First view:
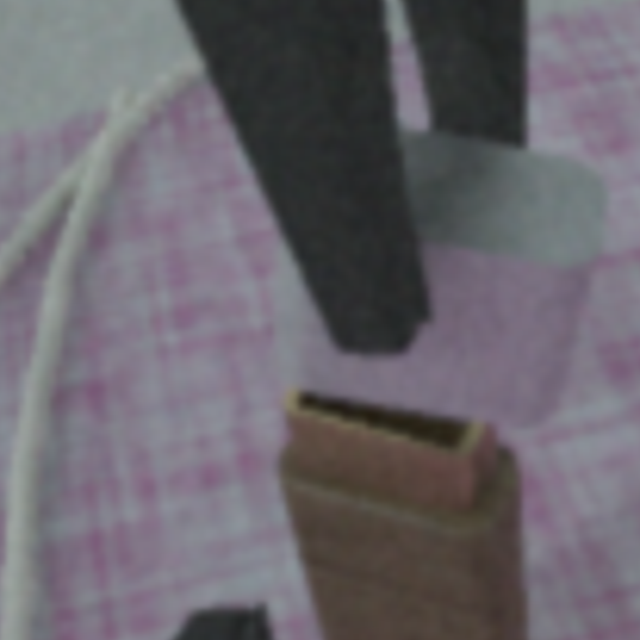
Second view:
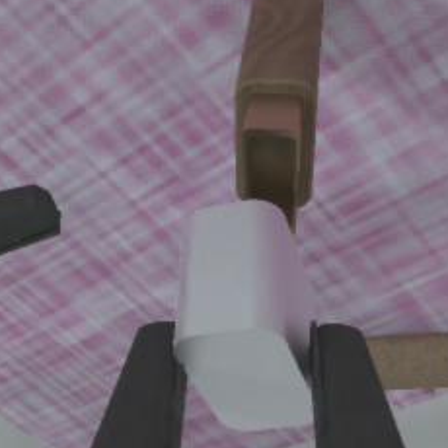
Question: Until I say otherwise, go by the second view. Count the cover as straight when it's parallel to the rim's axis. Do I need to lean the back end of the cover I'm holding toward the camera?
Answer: Yes.

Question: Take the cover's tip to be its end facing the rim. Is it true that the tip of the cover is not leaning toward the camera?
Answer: No

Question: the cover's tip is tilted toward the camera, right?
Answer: yes

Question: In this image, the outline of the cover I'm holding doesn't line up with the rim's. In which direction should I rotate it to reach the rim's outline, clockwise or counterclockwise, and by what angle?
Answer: Clockwise, 15°.

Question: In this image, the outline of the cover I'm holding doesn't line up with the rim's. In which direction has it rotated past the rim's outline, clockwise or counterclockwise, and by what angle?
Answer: Counterclockwise, 15°.

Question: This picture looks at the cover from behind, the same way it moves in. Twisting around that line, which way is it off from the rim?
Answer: Counterclockwise.

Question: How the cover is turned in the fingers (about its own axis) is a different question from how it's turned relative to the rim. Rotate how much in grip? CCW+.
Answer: -15°

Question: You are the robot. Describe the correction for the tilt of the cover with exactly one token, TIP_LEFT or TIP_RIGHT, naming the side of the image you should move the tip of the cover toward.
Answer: TIP_RIGHT

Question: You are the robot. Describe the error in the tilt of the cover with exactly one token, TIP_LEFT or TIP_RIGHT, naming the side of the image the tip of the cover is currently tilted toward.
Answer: TIP_LEFT

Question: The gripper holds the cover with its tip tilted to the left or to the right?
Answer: The tip is tilted to the left.

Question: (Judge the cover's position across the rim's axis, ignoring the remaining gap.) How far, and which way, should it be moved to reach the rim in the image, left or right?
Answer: 2 mm right

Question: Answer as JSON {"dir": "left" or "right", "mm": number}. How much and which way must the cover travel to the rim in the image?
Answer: {"dir": "right", "mm": 2}

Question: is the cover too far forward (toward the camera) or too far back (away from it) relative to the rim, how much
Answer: too far back, 6 mm
